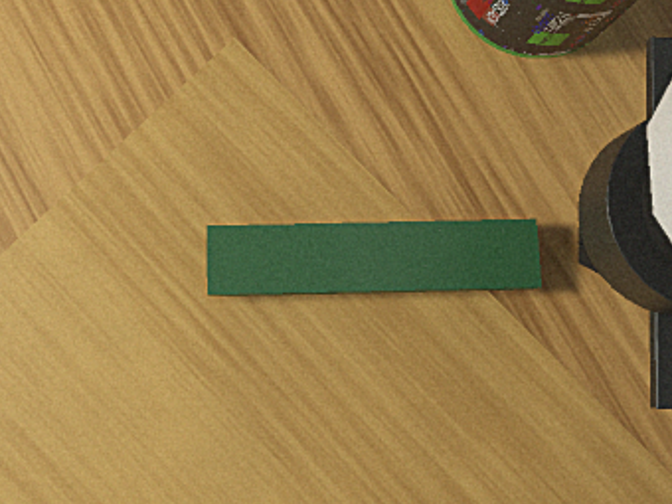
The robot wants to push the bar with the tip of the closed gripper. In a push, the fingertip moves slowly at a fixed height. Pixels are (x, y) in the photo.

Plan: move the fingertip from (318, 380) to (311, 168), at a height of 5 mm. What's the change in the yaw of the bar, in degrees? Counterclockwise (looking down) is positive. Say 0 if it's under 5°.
-45
